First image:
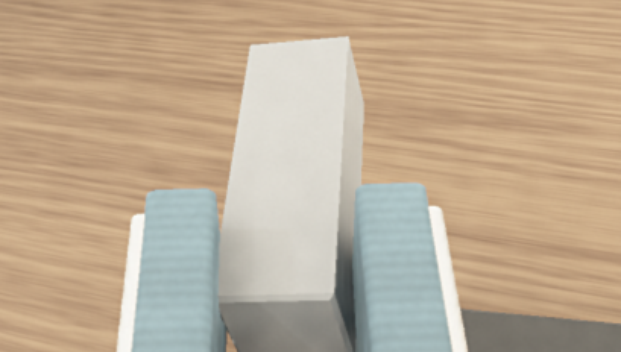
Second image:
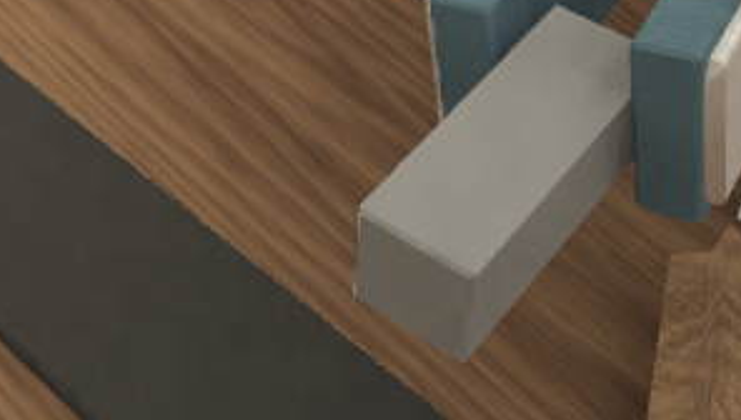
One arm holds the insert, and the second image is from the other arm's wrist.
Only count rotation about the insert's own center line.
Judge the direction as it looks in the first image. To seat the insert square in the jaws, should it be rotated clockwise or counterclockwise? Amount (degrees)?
Clockwise, 11°
